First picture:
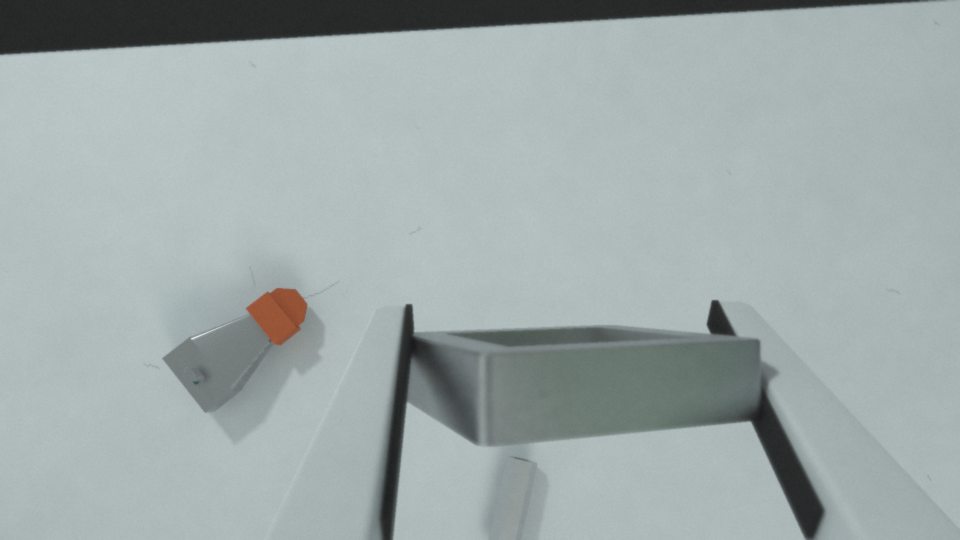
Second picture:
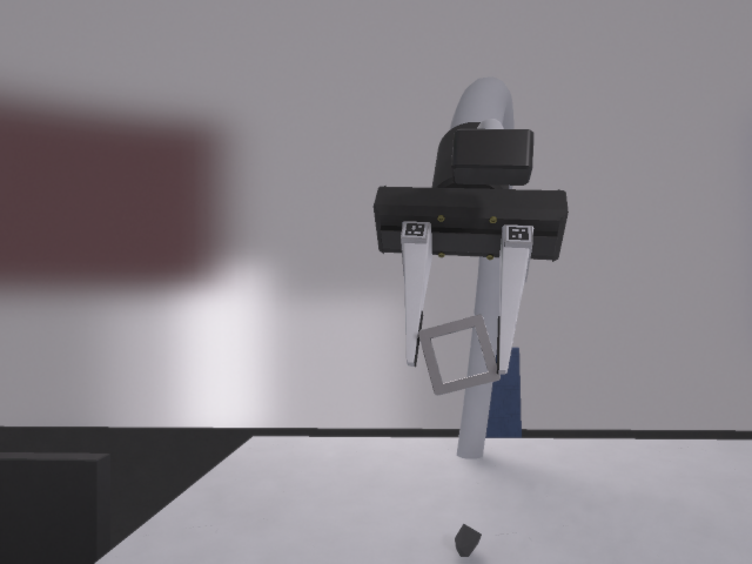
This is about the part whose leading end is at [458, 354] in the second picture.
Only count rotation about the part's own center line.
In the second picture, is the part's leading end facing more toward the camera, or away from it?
toward
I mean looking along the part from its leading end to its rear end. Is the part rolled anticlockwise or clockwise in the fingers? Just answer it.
anticlockwise
